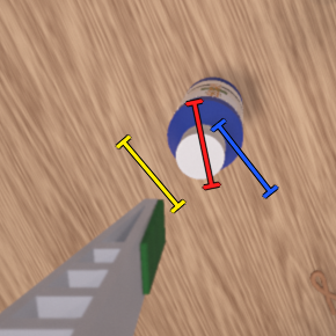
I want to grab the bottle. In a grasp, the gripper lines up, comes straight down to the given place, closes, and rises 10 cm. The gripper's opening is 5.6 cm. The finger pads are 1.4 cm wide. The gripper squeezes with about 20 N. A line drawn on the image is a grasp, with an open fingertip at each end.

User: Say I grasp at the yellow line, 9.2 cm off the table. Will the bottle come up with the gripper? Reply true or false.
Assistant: false
